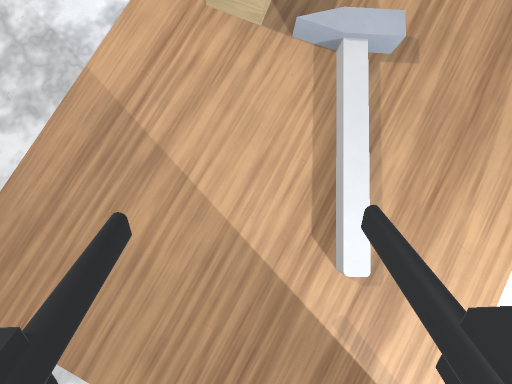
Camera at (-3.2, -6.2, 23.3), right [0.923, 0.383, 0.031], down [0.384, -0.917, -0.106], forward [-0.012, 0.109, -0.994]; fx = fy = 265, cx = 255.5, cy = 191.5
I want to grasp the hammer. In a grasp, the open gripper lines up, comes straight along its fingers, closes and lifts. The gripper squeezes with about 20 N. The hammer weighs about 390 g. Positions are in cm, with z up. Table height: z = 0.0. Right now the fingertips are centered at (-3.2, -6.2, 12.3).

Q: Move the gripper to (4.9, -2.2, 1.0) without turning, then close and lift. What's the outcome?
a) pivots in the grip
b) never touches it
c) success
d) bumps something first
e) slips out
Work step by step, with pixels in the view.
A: Open fingertips: (298, 214) and (407, 211)
Their height above the table: 1.0 cm
Way in: clear.
The fingers overlap it by 1.5 cm from their tips.
Width at the pads: 2.2 cm
Once gripped, the pads press on it head-on.
Weight: about 390 g
Center of mass: (356, 45)
That's more twist than the pads can resist.
Answer: a
